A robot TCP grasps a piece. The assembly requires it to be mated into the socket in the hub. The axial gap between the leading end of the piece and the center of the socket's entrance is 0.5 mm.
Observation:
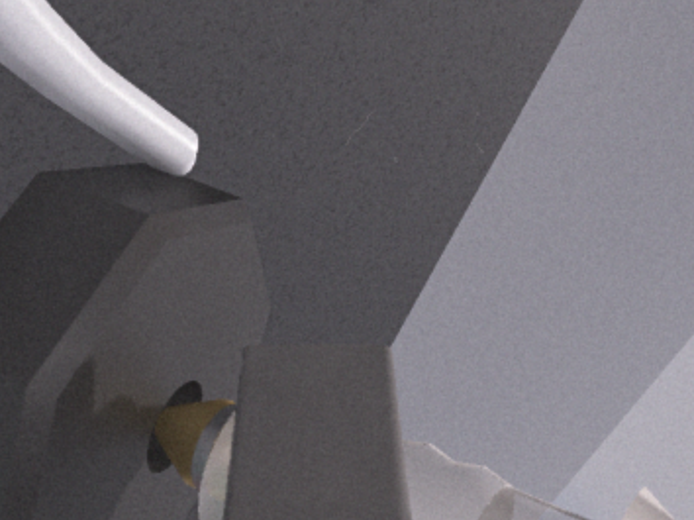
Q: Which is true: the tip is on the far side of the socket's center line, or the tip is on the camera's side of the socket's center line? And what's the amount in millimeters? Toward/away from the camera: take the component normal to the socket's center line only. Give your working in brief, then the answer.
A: Tip at [167, 423], socket at [175, 426]
Gap along the axis ≈ 0.5 mm
Pushed straight in, it lands at [163, 421]
Its miss has a component of 13.0 px towards the camera
Scale that way ≈ 3.21 px/mm
Offset = 13.0 / 3.21 = 4.0 mm
=> 4.0 mm to the camera's side
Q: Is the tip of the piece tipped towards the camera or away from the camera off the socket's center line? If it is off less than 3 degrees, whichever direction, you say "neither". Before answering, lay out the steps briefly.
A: Tip at [167, 423]
10 mm back along its center line: [235, 454]
If it were straight, that would be at [240, 456]
The difference has a component of 4.4 px towards the camera
At about 2.74 px/mm, that's 4.4 / 2.74 = 1.6 mm
Its rear end leans asin(1.6 / 10) = 9° that way, so its tip points away from the camera
=> away
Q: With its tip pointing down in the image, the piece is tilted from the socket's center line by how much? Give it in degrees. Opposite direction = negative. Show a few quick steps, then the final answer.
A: Tip at [167, 423]
10 mm back along its center line: [235, 454]
If it were straight, that would be at [240, 456]
The difference has a component of 0.0 px down in the image
At about 8.84 px/mm, that's 0.0 / 8.84 = 0.0 mm
Its rear end leans asin(0.0 / 10) = 0° that way
=> 0
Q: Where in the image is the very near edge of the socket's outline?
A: [157, 418]
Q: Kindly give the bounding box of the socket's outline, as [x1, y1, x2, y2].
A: [147, 380, 202, 472]
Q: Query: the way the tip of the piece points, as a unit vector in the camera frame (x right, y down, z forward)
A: [-0.84, -0.32, 0.44]
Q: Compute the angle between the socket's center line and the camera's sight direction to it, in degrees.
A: 68
